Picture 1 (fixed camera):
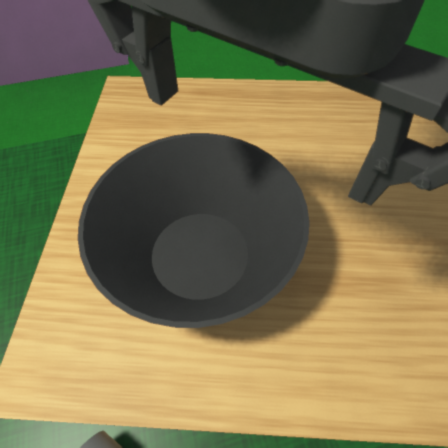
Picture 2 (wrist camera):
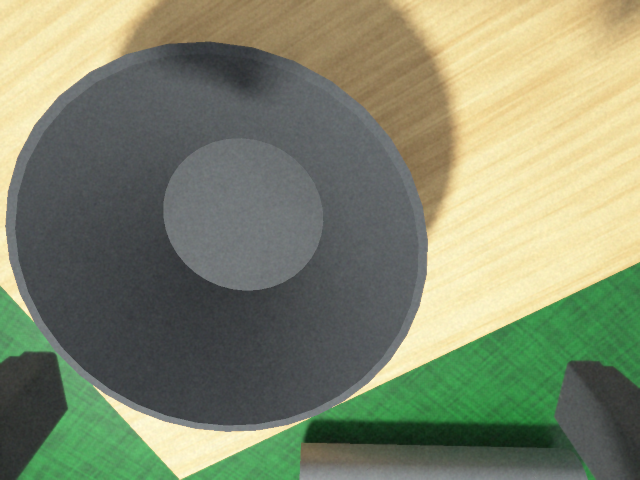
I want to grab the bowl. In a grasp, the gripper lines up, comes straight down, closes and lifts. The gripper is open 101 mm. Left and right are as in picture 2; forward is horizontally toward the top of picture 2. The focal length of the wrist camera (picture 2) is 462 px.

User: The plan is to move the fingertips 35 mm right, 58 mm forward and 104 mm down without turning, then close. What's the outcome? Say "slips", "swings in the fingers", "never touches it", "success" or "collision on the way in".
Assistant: collision on the way in

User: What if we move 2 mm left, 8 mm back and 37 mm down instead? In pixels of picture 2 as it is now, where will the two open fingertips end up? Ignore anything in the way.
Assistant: (127, 323) and (483, 329)

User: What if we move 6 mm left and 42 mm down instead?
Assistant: (119, 287) and (468, 294)

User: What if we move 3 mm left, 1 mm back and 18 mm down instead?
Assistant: (93, 337) and (510, 344)

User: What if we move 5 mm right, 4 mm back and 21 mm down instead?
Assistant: (131, 340) and (537, 347)
